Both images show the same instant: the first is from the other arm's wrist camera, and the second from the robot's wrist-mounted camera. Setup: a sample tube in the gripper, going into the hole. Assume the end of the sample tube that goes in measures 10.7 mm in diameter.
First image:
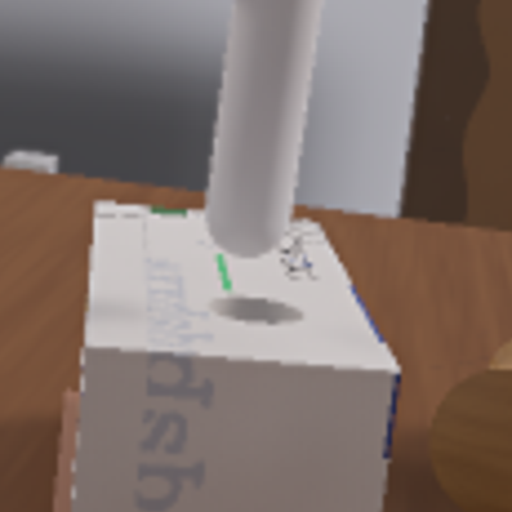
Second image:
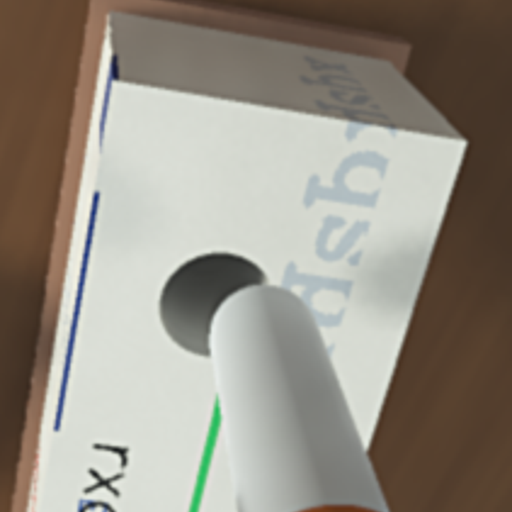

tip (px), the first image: (242, 255)
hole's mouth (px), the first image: (255, 310)
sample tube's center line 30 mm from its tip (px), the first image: (275, 16)
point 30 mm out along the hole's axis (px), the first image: (282, 78)
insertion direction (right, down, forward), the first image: [-0.11, 0.96, 0.27]
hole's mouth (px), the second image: (217, 306)
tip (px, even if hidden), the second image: (258, 316)
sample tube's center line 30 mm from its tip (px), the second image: (302, 482)
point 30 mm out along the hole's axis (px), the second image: (251, 464)
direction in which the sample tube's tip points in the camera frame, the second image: [-0.03, -0.42, 0.91]
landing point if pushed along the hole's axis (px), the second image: (248, 283)
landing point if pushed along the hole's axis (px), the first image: (235, 314)

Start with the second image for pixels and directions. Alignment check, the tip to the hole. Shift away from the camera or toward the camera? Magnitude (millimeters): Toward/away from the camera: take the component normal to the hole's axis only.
away, 1.7 mm

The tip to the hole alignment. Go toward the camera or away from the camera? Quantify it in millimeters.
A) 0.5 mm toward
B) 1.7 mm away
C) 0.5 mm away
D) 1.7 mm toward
B

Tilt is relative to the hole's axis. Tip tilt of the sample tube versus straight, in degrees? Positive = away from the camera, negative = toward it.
+2°

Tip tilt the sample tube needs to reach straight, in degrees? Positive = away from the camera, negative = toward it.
-2°

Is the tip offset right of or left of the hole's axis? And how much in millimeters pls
right, 3.9 mm
